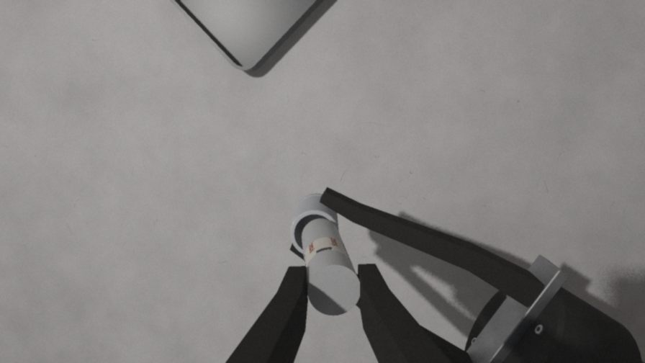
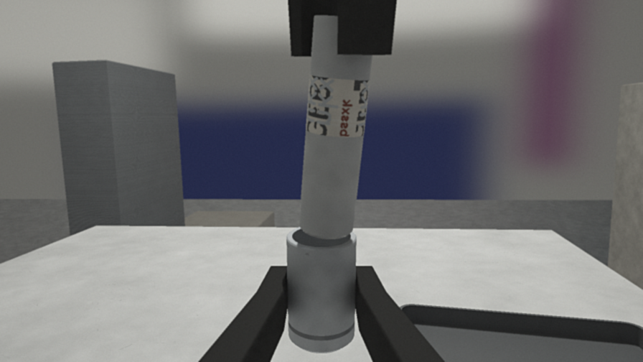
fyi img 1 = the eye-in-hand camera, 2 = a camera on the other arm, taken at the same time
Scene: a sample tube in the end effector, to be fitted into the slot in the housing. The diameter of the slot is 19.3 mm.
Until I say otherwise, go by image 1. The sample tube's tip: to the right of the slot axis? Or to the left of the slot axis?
Right

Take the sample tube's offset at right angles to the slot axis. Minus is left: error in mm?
2.7 mm

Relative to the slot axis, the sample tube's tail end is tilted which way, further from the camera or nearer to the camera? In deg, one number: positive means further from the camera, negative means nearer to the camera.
-3

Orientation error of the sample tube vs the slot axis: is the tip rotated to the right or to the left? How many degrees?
Left, 5°

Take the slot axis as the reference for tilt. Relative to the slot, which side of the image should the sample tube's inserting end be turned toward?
Right
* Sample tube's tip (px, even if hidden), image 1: (320, 236)
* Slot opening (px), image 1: (314, 234)
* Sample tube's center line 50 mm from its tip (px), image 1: (330, 275)
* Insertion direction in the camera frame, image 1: [0.01, -0.20, 0.98]
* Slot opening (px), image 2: (321, 235)
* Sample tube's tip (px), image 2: (325, 228)
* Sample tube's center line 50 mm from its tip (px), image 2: (340, 68)
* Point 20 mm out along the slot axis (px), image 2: (321, 176)
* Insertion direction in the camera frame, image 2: [0.00, 0.97, 0.25]
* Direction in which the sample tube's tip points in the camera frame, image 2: [-0.08, 0.95, 0.29]
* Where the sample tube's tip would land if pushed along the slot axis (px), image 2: (325, 238)
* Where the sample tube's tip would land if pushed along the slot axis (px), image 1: (320, 234)

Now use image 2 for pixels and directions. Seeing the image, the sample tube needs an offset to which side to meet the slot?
The left

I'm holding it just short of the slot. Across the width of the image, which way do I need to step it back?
To the left.
